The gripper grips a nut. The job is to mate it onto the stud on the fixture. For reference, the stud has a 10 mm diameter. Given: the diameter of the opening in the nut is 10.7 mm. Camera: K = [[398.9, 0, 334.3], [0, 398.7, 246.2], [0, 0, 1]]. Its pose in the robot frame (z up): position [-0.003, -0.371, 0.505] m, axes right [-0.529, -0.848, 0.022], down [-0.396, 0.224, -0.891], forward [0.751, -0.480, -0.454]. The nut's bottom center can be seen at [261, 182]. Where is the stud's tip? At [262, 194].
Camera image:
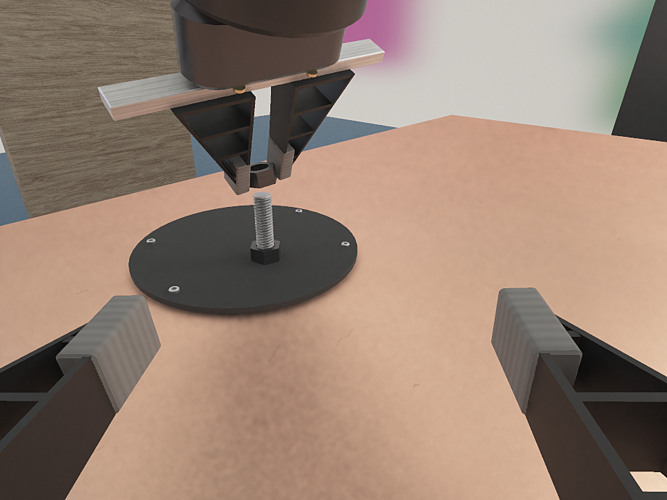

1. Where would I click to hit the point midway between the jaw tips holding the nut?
[258, 177]

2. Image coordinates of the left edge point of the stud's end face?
[253, 194]

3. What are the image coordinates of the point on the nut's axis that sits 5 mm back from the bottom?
[259, 173]

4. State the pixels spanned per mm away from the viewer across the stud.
0.6

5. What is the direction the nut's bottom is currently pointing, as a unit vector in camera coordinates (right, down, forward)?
[0.11, 0.86, 0.50]

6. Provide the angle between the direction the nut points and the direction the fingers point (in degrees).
29 degrees

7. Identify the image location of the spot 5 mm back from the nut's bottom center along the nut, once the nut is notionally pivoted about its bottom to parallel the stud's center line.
[261, 173]

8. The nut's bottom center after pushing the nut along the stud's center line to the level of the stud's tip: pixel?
[262, 193]

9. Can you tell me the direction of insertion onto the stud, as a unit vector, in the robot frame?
[0.00, 0.00, -1.00]

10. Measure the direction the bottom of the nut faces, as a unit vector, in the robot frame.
[-0.02, -0.14, -0.99]

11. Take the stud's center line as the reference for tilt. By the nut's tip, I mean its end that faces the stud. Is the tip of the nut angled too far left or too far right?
Too far right

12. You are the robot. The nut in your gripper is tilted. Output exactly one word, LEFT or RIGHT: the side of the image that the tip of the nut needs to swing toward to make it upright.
LEFT

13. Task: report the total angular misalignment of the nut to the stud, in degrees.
8 degrees
